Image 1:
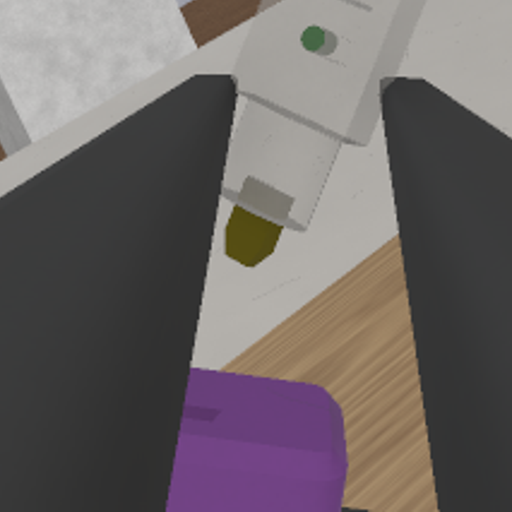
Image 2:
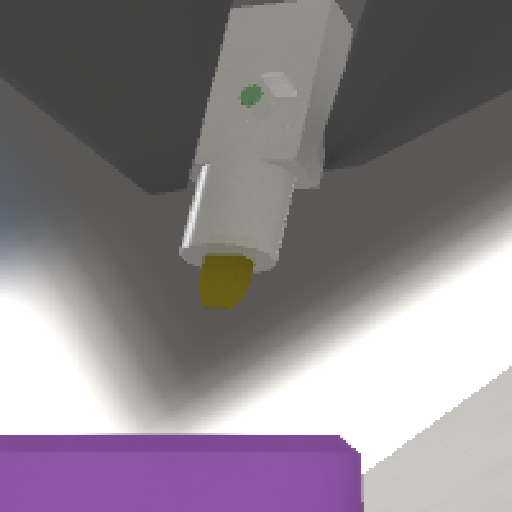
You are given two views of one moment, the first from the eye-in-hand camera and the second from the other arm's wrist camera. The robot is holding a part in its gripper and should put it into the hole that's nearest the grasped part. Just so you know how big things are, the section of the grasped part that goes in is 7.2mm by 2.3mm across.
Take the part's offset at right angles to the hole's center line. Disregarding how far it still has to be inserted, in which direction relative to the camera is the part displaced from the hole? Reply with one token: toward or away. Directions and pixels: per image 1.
away
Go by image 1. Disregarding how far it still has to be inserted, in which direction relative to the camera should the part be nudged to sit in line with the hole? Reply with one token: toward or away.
toward
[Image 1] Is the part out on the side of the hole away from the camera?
Yes
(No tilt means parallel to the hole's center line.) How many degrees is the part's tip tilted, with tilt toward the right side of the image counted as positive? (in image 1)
-14°
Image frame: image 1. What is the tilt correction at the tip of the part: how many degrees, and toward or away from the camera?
8° away from the camera
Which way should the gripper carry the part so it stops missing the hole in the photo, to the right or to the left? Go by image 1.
It should carry it to the left.
